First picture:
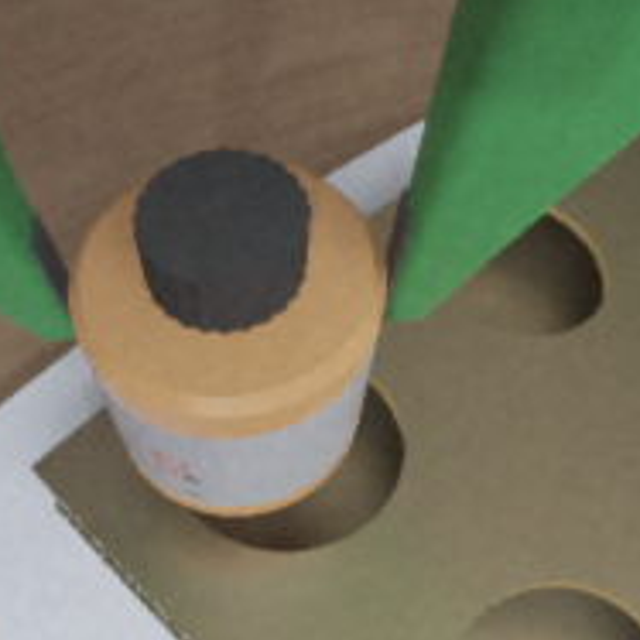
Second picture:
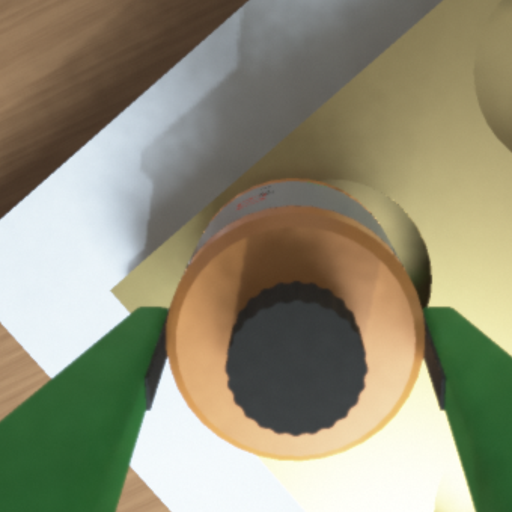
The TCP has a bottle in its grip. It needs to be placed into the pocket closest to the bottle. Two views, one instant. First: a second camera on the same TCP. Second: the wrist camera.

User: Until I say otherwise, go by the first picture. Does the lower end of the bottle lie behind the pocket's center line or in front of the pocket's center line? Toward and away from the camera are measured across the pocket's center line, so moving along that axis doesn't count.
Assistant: Behind

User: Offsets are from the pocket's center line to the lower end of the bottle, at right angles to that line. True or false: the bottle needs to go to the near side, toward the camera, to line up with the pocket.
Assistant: True

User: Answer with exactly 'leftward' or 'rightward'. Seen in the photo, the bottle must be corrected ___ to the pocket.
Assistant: rightward

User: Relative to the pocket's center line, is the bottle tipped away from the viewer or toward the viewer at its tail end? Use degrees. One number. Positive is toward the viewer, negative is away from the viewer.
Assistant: 7

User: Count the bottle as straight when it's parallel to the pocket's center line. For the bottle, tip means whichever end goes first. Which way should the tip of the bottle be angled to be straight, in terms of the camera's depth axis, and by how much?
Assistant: Toward the camera, 7°
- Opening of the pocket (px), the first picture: (286, 440)
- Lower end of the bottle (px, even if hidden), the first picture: (239, 405)
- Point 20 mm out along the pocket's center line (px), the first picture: (286, 386)
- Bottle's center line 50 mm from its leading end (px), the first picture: (224, 249)
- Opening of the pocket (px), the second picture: (331, 280)
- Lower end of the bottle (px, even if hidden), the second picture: (293, 276)
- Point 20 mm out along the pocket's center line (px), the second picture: (335, 294)
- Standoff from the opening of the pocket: 10.5 mm
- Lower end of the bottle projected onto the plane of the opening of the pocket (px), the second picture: (293, 270)
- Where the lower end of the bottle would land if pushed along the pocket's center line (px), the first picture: (241, 432)

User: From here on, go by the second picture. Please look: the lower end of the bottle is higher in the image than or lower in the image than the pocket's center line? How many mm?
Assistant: Higher, 2.4 mm

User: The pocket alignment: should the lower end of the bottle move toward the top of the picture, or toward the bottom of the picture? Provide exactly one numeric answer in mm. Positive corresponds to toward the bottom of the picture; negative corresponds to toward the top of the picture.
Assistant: 2.4
